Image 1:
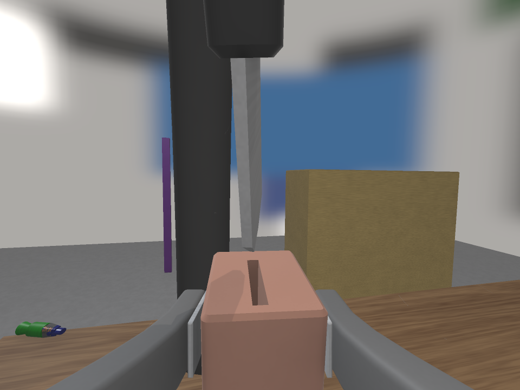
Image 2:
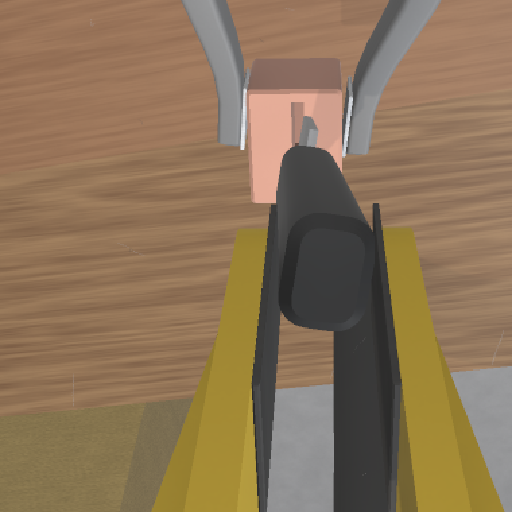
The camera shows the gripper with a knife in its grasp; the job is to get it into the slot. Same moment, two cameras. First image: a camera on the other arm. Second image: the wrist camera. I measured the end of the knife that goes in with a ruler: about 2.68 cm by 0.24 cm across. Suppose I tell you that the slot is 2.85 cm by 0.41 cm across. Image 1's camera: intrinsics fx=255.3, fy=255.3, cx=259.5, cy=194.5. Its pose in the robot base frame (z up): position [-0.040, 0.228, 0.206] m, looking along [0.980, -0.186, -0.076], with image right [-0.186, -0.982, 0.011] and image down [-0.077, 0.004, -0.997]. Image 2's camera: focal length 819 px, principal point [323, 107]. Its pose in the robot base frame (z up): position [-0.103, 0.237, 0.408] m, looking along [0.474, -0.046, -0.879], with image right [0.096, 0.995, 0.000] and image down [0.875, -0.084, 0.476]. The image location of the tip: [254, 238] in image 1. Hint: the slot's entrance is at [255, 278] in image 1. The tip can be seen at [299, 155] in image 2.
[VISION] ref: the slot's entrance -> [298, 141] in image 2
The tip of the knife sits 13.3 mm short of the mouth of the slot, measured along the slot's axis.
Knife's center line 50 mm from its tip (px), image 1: [247, 38]
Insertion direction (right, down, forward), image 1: [-0.01, 0.99, 0.15]
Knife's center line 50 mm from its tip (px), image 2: [305, 182]
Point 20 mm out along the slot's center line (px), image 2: [296, 171]
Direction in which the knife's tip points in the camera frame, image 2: [-0.06, -0.08, 0.99]
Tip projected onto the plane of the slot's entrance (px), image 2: [300, 136]
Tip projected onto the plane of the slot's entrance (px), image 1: [253, 281]
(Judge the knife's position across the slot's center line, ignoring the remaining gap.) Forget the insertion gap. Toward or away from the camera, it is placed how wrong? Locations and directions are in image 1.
Too much toward the camera
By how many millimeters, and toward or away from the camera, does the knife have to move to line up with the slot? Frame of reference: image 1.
1.9 mm away from the camera.
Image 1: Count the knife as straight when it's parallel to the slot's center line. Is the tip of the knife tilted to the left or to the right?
The tip is tilted to the right.
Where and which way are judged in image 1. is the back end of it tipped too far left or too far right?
left
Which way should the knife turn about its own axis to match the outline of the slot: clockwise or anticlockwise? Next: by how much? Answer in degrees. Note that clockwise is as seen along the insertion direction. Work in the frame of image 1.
Anticlockwise, 11 degrees
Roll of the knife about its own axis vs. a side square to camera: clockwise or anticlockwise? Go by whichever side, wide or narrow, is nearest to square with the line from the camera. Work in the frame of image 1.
Clockwise
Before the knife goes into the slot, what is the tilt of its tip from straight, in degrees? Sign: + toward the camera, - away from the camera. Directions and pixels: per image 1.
-20°
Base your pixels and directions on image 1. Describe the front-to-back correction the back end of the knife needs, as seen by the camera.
Leaning away from the camera
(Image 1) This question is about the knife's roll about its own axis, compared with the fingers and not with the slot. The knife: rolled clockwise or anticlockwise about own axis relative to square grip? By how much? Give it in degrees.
Clockwise, 10 degrees
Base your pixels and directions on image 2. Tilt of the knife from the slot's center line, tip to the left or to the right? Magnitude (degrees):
Left, 2 degrees
